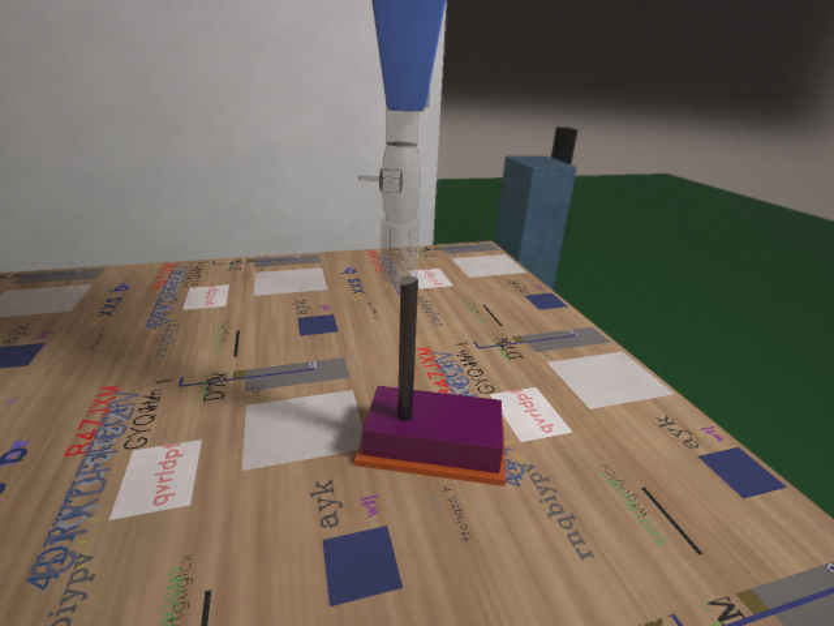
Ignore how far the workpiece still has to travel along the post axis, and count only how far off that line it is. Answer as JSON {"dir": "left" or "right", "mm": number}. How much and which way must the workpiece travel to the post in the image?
{"dir": "right", "mm": 4.1}
